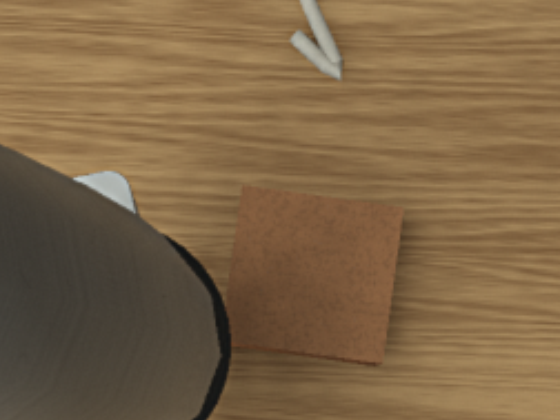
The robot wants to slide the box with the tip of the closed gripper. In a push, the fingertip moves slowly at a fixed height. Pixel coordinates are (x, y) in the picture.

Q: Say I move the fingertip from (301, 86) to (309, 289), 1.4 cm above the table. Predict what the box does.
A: It slides along with almost no turn.
